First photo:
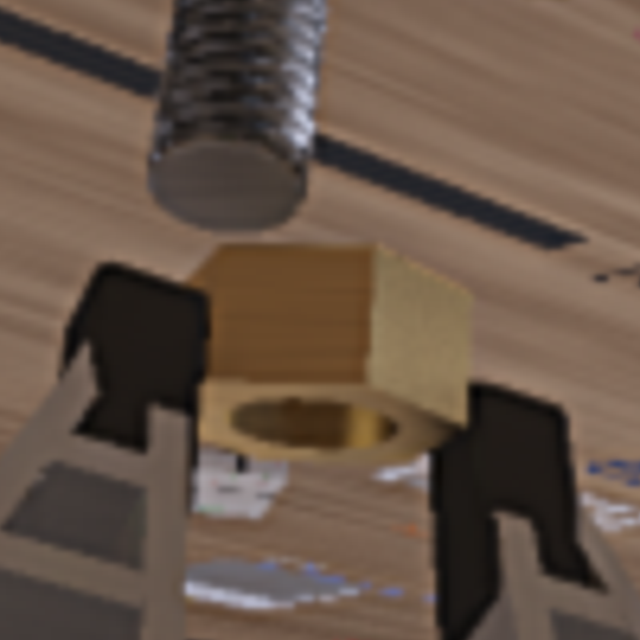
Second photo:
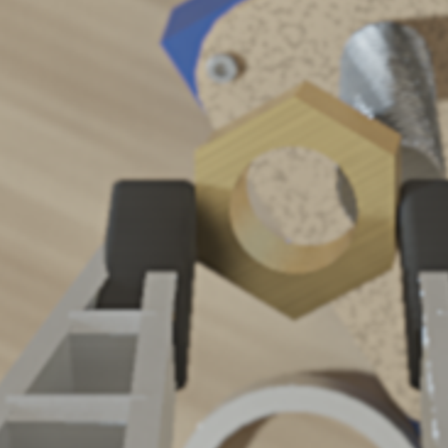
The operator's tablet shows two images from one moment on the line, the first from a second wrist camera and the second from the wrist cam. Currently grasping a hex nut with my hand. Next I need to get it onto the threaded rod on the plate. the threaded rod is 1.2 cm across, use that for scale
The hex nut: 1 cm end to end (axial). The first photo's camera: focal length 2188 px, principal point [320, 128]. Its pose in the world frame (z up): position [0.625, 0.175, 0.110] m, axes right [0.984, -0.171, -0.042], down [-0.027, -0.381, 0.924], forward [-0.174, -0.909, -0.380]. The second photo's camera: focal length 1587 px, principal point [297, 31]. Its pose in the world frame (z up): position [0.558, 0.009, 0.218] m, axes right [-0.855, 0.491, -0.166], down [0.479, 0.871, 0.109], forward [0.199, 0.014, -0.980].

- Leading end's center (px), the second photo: [307, 186]
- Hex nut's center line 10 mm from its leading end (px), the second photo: [294, 209]
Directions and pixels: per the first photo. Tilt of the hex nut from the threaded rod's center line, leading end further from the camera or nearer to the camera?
Nearer
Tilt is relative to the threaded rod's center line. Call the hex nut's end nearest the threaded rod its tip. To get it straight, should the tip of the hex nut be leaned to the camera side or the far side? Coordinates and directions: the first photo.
Lean it 12° to the far side.
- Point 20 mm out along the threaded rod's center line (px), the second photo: [396, 281]
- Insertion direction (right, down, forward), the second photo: [0.04, -0.33, 0.94]
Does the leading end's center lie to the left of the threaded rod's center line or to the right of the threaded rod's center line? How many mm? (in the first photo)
Right, 8 mm
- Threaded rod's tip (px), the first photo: [225, 192]
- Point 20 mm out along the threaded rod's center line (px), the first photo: [192, 436]
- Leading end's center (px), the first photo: [320, 289]
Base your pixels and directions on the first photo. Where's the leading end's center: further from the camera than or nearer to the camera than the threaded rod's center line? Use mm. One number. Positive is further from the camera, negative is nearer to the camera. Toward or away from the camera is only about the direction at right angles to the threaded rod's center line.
5
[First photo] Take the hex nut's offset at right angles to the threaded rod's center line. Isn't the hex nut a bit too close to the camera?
No
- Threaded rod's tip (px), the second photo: [392, 190]
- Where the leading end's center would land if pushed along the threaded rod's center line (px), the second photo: [308, 169]
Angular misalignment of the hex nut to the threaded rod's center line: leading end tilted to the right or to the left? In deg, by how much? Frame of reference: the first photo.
Left, 2°
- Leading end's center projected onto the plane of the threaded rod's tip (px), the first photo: [325, 242]
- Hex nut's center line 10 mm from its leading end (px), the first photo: [311, 422]
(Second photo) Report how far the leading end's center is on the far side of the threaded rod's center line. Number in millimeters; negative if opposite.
-2
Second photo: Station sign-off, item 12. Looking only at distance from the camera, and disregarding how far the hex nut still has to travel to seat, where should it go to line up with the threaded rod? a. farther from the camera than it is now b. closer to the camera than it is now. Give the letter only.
a
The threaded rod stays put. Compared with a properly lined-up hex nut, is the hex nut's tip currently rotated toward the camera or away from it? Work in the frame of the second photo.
The tip is rotated 11° away from the camera.
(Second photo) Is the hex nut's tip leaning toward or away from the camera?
It's leaning away from the camera.
